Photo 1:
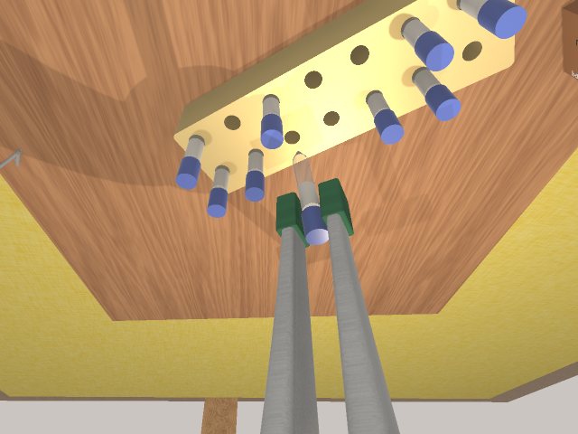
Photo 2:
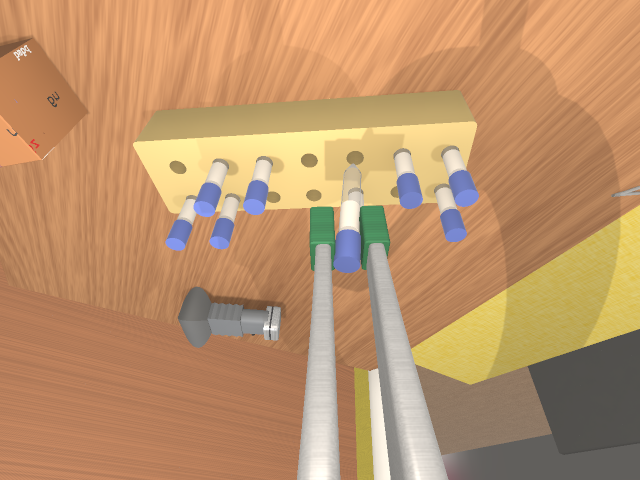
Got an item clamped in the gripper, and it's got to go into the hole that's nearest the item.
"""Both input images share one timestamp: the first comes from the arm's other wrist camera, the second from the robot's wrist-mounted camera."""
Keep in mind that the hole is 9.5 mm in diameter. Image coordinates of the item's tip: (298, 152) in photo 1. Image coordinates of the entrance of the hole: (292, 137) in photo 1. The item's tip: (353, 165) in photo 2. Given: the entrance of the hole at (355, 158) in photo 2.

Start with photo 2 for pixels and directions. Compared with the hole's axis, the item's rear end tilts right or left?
left
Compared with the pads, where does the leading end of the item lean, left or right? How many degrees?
6 degrees right
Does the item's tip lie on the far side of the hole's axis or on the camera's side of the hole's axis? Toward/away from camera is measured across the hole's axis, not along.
camera's side
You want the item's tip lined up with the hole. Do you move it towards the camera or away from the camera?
away
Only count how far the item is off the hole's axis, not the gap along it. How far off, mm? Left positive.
1.3 mm
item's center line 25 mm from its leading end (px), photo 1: (304, 179)
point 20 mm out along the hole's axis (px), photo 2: (356, 180)
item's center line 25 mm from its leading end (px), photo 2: (351, 196)
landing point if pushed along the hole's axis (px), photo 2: (352, 152)
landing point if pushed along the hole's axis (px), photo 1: (297, 141)
